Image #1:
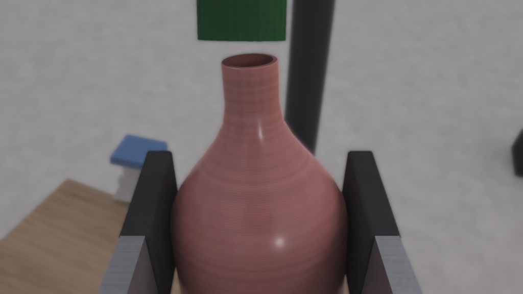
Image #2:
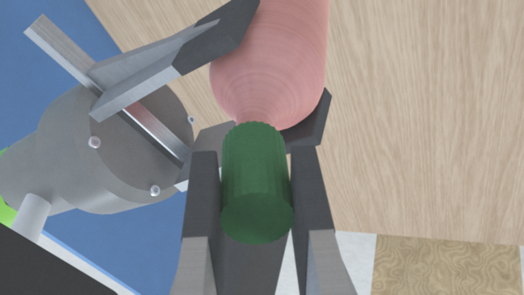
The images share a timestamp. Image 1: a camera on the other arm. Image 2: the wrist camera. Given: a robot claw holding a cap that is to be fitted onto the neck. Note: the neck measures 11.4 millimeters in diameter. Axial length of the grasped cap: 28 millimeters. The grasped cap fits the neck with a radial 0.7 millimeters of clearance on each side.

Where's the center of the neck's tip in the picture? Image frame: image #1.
[249, 60]
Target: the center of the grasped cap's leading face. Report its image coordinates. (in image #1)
[241, 40]
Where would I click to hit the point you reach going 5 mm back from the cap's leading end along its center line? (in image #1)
[241, 14]
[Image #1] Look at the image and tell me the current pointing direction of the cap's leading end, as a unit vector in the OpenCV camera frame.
[-0.01, 0.96, 0.27]
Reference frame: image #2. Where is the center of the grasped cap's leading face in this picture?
[253, 146]
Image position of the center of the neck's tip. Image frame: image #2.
[249, 146]
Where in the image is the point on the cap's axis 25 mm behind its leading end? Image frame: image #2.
[256, 210]
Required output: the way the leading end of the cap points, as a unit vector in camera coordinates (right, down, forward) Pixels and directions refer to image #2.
[-0.05, -0.61, 0.79]
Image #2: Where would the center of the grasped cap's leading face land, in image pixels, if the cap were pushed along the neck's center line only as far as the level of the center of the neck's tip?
[255, 139]
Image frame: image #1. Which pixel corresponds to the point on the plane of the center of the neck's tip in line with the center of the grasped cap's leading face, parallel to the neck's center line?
[242, 56]
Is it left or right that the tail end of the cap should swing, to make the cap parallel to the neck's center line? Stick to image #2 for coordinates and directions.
left
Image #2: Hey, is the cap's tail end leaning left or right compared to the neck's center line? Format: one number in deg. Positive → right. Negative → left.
9.9
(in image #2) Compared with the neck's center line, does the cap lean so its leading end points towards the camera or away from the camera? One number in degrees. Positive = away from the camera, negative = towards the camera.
6.0
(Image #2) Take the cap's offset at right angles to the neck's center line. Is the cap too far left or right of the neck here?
right
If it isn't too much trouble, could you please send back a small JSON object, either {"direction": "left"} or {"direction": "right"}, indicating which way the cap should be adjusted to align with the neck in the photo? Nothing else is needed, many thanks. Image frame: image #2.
{"direction": "left"}
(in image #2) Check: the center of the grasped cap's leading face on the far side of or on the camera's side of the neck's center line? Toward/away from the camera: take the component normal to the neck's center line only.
camera's side
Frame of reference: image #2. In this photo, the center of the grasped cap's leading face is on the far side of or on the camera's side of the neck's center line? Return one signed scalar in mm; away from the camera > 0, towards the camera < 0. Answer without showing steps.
-3.3
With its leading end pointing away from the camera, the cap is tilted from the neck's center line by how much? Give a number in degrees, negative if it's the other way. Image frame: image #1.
-10.9
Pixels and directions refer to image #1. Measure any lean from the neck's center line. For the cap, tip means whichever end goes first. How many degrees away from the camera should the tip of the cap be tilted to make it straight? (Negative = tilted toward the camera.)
10.9°
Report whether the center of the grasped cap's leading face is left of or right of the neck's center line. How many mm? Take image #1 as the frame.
left, 1.3 mm
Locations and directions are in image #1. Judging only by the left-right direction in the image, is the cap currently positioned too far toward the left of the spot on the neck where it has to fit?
Yes
